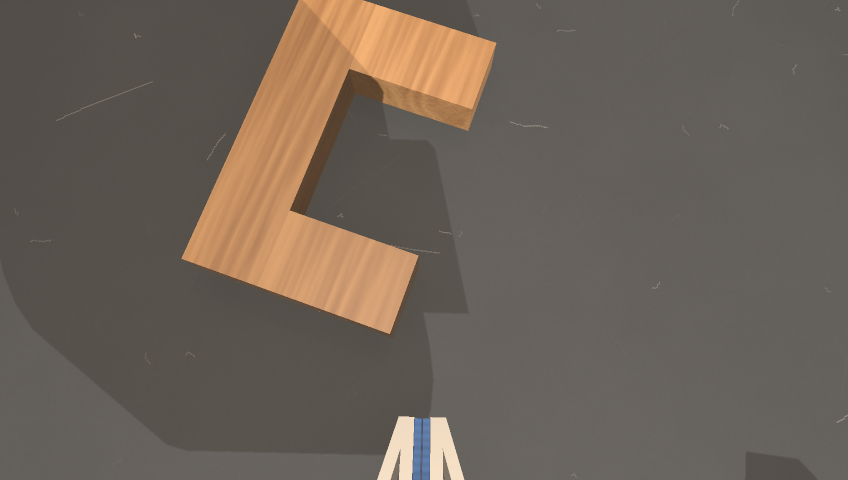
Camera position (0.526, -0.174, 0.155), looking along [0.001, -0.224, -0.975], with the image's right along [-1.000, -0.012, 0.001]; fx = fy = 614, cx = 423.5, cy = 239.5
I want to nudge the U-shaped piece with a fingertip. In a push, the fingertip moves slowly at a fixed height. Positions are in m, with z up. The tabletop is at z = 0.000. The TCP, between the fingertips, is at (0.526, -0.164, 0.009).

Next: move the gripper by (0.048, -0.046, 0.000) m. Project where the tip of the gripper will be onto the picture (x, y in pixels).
(227, 226)

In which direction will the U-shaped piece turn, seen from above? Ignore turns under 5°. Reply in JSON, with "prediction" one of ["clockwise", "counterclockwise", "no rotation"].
{"prediction": "clockwise"}
